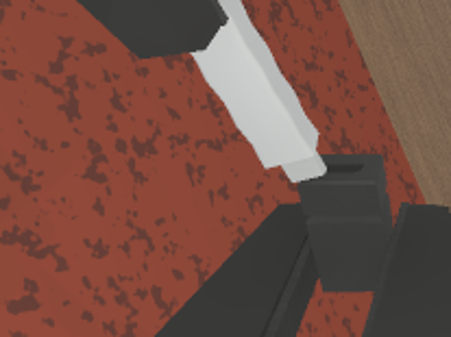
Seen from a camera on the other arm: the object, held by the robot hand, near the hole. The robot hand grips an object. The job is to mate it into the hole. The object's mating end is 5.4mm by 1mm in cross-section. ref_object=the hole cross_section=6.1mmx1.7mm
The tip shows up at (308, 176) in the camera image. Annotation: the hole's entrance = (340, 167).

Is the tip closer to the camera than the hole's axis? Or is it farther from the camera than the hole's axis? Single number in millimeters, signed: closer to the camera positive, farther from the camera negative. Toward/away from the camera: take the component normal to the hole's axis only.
+1.6
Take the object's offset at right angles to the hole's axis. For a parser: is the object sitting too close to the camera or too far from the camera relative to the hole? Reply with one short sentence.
It is too close to the camera.
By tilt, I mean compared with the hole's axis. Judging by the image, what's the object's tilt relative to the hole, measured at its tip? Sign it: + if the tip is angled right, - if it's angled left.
15°
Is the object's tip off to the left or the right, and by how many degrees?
The right, 15°
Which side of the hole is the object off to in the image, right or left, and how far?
Left, 4.3 mm
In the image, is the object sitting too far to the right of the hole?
No
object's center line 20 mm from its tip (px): (234, 59)
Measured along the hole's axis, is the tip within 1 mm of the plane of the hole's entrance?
yes
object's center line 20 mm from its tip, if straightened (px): (279, 52)
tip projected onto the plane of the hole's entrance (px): (309, 181)
